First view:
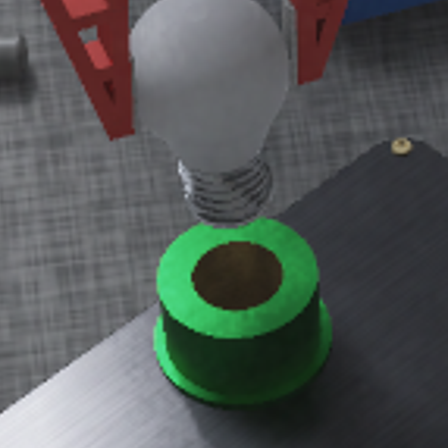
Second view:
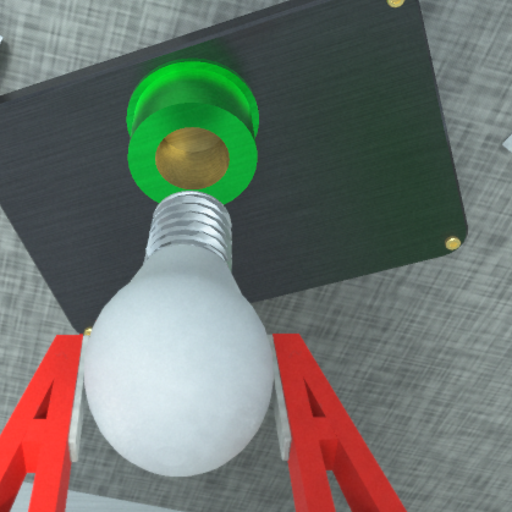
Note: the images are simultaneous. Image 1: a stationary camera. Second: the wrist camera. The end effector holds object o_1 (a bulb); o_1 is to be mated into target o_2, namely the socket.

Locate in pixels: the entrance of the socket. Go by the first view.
(237, 275)

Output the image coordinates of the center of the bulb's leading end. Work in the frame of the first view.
(229, 197)

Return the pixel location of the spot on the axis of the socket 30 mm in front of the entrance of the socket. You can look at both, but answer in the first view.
(227, 171)

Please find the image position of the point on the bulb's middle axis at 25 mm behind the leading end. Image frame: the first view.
(213, 109)

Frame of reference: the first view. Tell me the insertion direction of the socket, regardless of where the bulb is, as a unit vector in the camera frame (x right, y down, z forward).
[0.03, 0.63, 0.78]

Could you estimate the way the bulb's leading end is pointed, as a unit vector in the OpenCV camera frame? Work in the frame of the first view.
[0.08, 0.61, 0.79]

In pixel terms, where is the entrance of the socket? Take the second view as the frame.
(192, 159)

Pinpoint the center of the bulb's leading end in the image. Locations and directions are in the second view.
(191, 221)

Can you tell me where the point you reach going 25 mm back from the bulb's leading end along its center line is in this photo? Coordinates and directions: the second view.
(183, 313)

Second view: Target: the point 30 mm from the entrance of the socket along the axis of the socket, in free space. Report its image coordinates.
(191, 243)

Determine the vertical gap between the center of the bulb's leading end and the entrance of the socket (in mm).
23

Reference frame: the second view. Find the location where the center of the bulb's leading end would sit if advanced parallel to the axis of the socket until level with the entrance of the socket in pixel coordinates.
(192, 159)

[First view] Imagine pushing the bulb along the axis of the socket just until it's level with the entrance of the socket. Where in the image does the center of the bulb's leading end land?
(237, 276)

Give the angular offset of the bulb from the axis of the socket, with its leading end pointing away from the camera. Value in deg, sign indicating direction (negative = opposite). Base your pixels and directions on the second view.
-0.2

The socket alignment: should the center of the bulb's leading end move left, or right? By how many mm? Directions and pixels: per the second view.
0 mm

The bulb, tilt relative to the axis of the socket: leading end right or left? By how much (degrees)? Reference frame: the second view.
3.1° right
